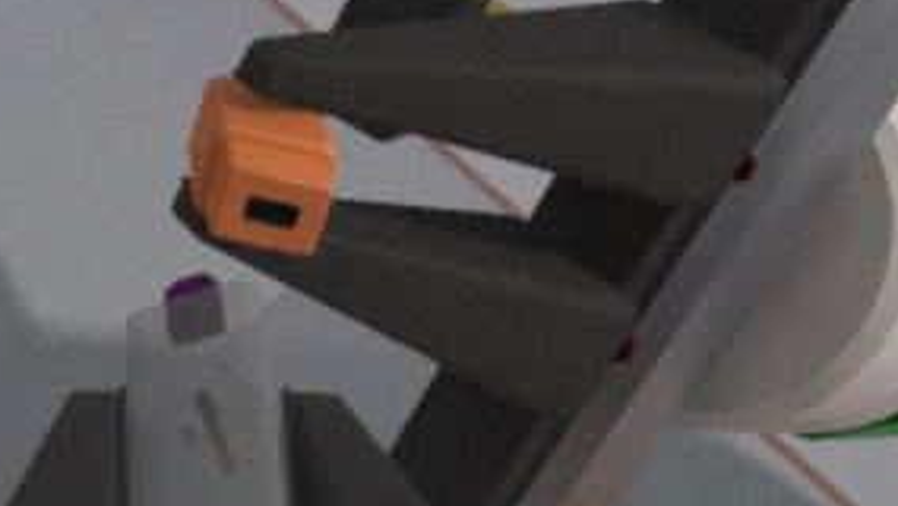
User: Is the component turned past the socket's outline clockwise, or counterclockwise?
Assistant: counterclockwise

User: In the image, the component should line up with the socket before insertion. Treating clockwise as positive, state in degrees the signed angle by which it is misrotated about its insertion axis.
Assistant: -33.5°

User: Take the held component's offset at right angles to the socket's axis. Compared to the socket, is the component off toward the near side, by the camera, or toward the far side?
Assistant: Toward the far side, 1.8 mm.

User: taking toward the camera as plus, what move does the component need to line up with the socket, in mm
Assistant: +1.8 mm

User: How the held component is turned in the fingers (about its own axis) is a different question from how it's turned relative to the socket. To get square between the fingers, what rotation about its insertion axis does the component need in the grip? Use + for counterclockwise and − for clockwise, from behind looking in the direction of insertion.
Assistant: -20.2°

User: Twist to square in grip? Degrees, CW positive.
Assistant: +20.2°

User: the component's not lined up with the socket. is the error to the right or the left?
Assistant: to the left
